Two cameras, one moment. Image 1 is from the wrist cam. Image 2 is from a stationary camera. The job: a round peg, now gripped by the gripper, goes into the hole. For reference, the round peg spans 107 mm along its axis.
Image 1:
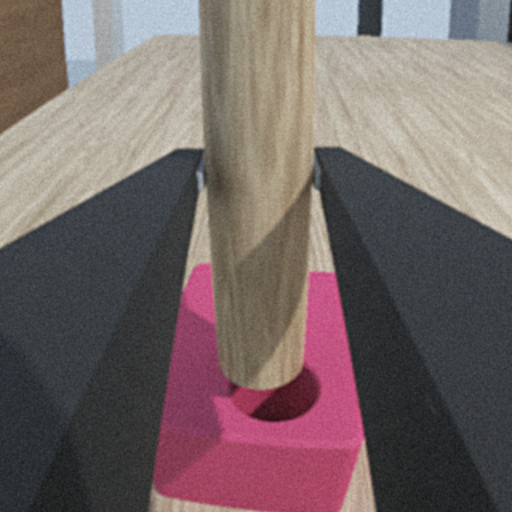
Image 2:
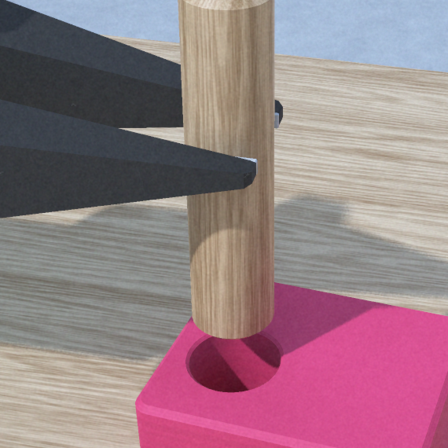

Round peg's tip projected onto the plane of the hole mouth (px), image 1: (260, 388)
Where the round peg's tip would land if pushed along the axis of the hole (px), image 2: (235, 348)
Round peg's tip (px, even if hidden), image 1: (260, 362)
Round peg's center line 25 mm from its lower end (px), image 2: (231, 248)
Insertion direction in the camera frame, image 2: [-0.03, 0.86, 0.51]
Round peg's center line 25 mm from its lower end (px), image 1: (260, 298)
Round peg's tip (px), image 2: (233, 317)
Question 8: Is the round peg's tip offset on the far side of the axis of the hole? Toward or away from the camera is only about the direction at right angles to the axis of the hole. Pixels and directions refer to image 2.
Yes
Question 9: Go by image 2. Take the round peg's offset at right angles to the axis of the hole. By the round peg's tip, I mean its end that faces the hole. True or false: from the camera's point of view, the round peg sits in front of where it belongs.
False
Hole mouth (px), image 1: (273, 385)
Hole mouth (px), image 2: (235, 358)
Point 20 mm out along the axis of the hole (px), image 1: (275, 342)
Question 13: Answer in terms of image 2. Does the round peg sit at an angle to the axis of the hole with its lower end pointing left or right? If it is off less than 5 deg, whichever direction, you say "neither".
neither
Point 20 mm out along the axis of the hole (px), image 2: (232, 306)
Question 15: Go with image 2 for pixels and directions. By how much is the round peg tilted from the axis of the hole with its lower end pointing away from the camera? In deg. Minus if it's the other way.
0
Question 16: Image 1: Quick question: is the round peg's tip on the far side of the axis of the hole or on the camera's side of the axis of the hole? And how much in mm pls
1.2 mm to the camera's side
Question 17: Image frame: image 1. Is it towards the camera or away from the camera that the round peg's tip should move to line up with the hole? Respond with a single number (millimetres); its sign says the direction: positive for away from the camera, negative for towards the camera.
1.2
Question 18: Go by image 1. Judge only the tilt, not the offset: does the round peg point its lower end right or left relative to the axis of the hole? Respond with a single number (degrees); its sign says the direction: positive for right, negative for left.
1
